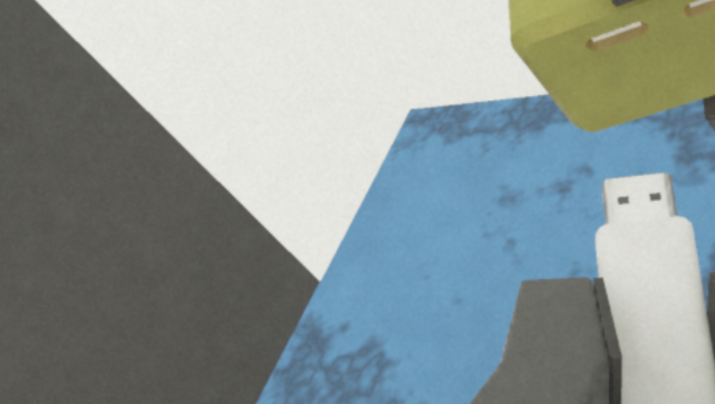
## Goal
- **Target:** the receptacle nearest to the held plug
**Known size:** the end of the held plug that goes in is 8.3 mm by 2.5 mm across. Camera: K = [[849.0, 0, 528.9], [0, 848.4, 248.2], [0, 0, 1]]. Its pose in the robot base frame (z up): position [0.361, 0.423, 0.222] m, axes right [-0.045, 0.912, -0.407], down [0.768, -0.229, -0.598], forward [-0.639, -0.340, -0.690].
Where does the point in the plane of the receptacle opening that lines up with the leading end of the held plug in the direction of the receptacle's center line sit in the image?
(617, 36)
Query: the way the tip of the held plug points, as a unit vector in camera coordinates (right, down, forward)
[-0.05, -0.87, 0.48]
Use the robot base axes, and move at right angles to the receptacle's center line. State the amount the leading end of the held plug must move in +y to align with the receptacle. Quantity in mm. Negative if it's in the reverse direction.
0
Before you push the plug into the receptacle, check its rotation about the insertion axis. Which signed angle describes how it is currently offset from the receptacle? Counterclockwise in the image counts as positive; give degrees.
-18°
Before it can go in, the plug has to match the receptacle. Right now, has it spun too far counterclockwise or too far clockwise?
clockwise
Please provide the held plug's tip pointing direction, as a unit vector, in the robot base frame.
[-0.98, -0.01, 0.21]
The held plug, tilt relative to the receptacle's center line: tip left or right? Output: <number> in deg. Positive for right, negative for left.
0
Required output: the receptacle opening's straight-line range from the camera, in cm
11.4 cm
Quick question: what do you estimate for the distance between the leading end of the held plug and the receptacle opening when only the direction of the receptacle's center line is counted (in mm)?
22 mm
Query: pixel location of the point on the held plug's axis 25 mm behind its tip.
(662, 381)
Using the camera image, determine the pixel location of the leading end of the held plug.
(636, 180)
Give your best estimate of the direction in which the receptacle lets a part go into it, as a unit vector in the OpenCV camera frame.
[-0.06, -0.90, 0.44]
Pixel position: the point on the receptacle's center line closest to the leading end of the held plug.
(636, 180)
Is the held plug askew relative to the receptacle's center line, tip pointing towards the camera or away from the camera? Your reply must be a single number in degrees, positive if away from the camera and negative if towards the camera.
3
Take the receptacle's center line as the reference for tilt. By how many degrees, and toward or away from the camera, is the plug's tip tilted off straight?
3 degrees, away from the camera.
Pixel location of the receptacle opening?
(617, 36)
